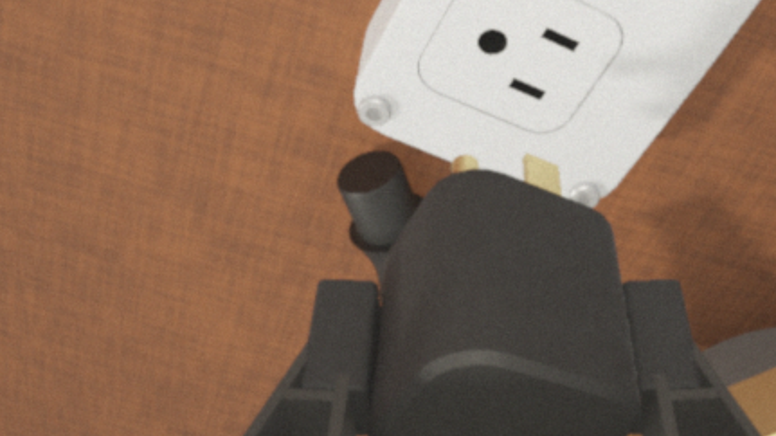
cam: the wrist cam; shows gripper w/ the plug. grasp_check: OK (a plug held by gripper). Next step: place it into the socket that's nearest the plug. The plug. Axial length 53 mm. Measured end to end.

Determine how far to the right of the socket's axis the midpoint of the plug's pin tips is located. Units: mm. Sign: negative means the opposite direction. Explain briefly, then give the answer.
Tip at [496, 175], socket at [520, 54]
Gap along the axis ≈ 25.1 mm
Pushed straight in, it lands at [493, 91]
Its miss has a component of 28.4 px to the left
Scale that way ≈ 5.23 px/mm
Offset = 28.4 / 5.23 = 5.4 mm
=> -5.4
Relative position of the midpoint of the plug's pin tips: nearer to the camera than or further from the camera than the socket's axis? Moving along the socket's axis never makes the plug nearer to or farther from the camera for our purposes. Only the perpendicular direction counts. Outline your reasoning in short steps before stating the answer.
Tip at [496, 175], socket at [520, 54]
Gap along the axis ≈ 25.1 mm
Pushed straight in, it lands at [493, 91]
Its miss has a component of 35.2 px further from the camera
Scale that way ≈ 4.34 px/mm
Offset = 35.2 / 4.34 = 8.1 mm
=> further
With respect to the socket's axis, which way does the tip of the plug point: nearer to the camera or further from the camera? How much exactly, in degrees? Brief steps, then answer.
Tip at [496, 175]
50 mm back along its center line: [502, 420]
If it were straight, that would be at [501, 420]
The difference has a component of 0.5 px nearer to the camera
At about 4.16 px/mm, that's 0.5 / 4.16 = 0.1 mm
Its rear end leans asin(0.1 / 50) = 0° that way
=> 0 degrees
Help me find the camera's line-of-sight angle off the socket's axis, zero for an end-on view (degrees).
33
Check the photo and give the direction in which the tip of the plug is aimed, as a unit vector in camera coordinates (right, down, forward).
[0.02, -0.56, 0.83]
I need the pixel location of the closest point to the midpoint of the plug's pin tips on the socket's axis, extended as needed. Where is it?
[526, 136]
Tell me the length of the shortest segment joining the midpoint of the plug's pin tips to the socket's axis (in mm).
9.8
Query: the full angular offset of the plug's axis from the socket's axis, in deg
0
